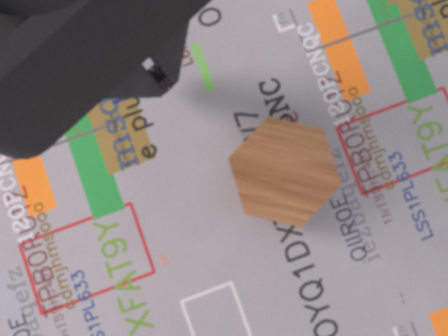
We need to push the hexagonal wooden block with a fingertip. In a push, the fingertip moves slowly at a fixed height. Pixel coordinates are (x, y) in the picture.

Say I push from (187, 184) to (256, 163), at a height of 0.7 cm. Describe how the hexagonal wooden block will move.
It slides, and turns clockwise by about 15° (seen from above).
